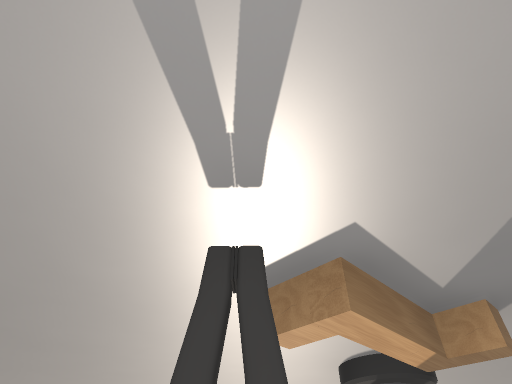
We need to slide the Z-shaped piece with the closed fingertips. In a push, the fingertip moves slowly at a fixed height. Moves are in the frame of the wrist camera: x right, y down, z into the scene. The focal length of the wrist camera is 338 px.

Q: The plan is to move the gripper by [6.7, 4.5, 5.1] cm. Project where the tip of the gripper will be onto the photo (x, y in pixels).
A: [360, 317]

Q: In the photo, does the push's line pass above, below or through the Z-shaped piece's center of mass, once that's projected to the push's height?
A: Through it

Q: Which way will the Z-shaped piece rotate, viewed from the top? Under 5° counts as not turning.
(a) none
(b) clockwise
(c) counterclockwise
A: a

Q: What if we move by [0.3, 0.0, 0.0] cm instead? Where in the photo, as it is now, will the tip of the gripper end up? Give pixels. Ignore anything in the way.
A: [243, 254]
